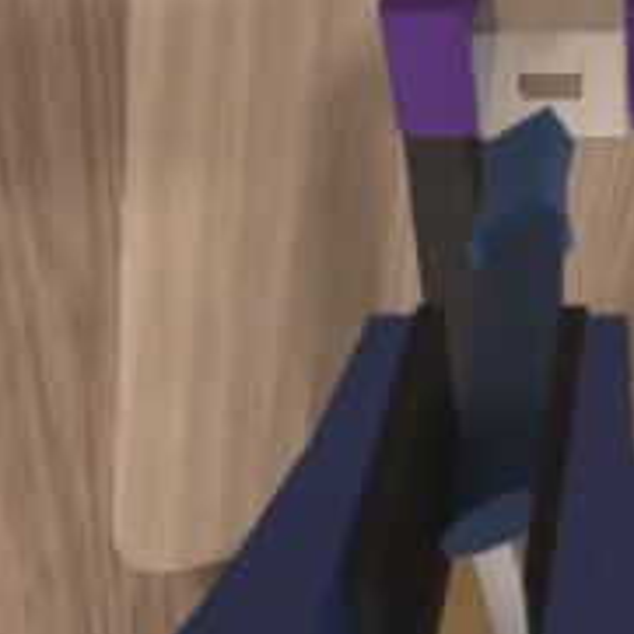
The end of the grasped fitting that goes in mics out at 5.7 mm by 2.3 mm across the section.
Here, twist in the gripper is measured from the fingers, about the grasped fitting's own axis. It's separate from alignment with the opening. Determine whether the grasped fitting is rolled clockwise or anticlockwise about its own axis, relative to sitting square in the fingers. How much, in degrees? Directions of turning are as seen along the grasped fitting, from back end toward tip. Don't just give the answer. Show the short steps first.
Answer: Across its tip, its midline runs from [504, 144] to [556, 113]
Square in the fingers, that would run from [499, 129] to [561, 128]
So it's rolled about 29° anticlockwise
Answer: 29° anticlockwise
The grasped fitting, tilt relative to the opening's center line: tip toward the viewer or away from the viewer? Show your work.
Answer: If it were straight, the grasped fitting would be seen about 26° from end-on
It's seen about 21° from end-on
Its back end leans 26 - 21 = 5° toward the viewer, so its tip points away from the viewer
Answer: Away
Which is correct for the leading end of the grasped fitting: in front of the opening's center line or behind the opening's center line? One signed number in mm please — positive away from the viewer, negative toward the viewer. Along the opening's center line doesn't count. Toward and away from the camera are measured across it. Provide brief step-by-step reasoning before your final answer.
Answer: Tip at [530, 129], opening at [550, 86]
Gap along the axis ≈ 10.7 mm
Pushed straight in, it lands at [538, 80]
Its miss has a component of 3.8 px toward the viewer
Scale that way ≈ 9.54 px/mm
Offset = 3.8 / 9.54 = 0.4 mm
Answer: -0.4
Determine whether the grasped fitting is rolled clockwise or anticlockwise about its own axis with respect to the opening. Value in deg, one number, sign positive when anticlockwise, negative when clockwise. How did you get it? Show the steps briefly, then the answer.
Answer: Across its tip, its midline runs from [504, 144] to [556, 113]
Matched to the opening, that would run from [499, 130] to [561, 128]
So it's rolled about 29° anticlockwise
Answer: 29
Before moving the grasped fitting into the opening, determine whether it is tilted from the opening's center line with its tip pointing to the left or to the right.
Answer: Left
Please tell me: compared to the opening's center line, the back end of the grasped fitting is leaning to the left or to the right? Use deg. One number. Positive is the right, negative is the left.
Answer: 2
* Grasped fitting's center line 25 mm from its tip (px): [521, 245]
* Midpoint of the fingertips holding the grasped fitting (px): [512, 397]
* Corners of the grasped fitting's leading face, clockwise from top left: [497, 133], [549, 103], [563, 124], [511, 154]
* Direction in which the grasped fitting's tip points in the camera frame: [-0.08, -0.51, 0.86]
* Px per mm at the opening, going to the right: 10.4
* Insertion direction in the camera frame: [-0.03, -0.58, 0.81]
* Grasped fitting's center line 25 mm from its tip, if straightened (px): [508, 268]
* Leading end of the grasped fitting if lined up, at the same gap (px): [543, 135]
